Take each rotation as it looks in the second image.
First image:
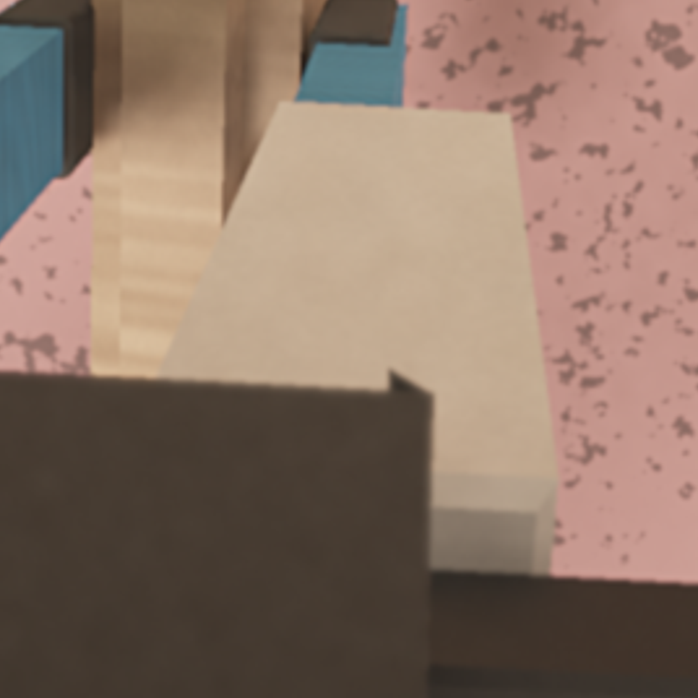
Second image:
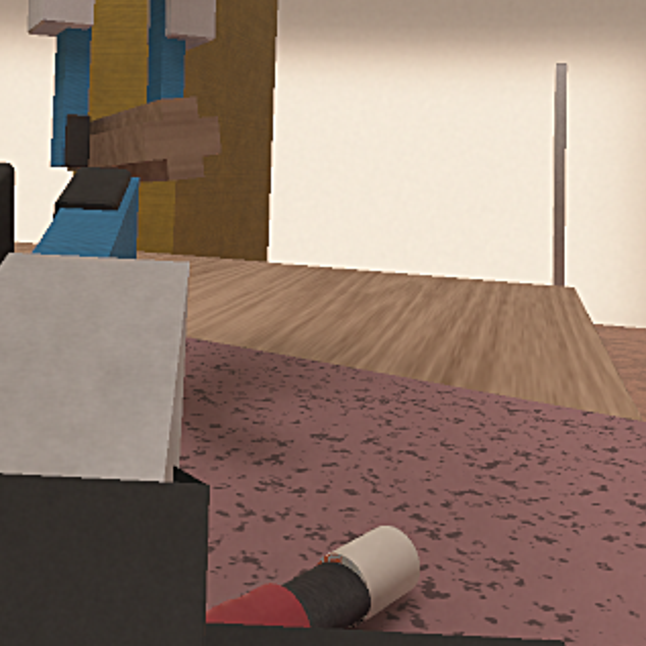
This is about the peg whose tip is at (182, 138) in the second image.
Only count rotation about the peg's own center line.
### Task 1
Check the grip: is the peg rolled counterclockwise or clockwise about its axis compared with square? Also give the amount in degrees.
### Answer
counterclockwise, 8°
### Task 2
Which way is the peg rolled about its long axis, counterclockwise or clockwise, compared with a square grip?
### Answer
counterclockwise
